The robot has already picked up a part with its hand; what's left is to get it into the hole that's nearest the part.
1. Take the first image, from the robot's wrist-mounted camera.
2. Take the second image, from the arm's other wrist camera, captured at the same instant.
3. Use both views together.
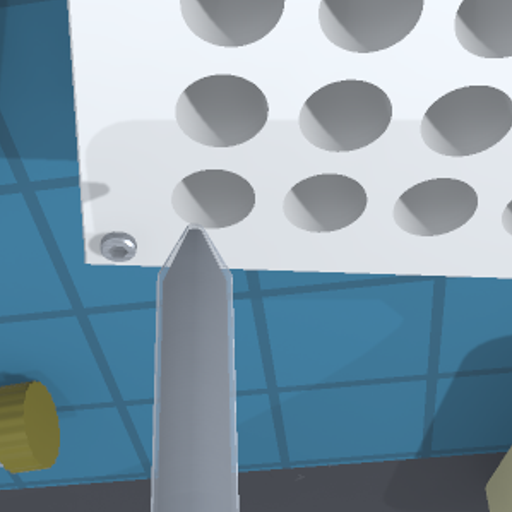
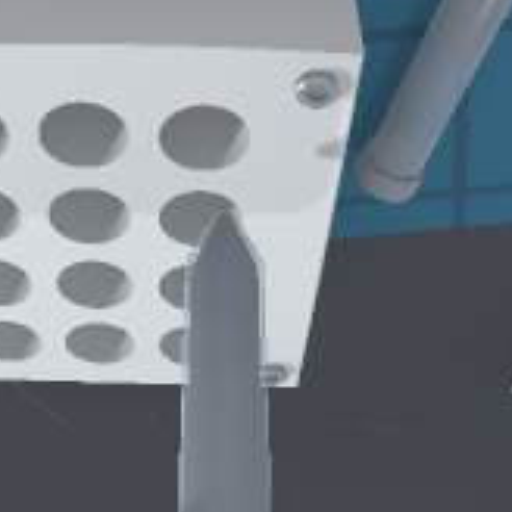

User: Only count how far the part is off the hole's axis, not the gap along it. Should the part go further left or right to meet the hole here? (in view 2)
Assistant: left

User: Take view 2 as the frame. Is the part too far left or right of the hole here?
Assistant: right

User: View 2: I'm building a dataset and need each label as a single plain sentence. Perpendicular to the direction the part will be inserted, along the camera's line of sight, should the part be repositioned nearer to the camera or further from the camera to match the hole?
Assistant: It should be repositioned nearer to the camera.
